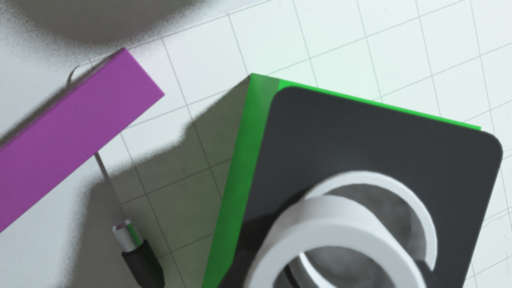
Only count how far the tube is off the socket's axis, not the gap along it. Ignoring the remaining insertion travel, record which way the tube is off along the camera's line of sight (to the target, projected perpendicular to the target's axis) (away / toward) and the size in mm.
Away, 1.1 mm
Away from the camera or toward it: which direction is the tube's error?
Away from the camera.
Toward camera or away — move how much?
1.1 mm toward the camera.
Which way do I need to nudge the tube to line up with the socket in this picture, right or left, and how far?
Right, 10.5 mm
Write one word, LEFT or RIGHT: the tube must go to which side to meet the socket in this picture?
RIGHT
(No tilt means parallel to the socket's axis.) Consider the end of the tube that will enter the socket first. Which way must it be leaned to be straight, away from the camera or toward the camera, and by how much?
Toward the camera, 6°
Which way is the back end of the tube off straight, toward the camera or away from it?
Toward the camera, by 6°.
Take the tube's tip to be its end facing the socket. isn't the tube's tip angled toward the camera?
no
